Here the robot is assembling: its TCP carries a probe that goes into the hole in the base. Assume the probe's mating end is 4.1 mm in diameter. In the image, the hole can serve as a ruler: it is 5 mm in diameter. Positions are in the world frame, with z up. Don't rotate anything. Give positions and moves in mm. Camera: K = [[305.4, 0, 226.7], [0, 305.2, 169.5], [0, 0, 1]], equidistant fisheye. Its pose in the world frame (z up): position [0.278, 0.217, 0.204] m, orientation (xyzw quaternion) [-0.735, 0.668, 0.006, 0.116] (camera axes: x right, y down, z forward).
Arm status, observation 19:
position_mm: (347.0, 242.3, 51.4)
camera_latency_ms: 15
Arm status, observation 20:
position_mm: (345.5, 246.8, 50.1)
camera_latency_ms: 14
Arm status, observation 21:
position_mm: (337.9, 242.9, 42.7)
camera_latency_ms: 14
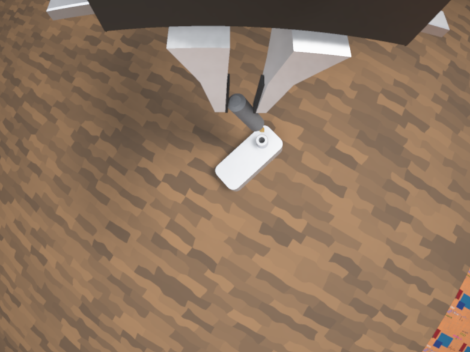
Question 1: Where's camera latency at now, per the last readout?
14 ms
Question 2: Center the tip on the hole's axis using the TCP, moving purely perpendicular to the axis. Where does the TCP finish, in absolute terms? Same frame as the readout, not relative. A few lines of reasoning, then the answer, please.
Now at (337.9, 242.9, 42.7)
Move by (-1.7, 2.3, 0.0)
x: 337.9 - 1.7 = 336.2
y: 242.9 + 2.3 = 245.2
z: 42.7 + 0.0 = 42.7
=> (336.2, 245.2, 42.7)
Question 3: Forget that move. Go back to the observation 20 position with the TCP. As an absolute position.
(345.5, 246.8, 50.1)
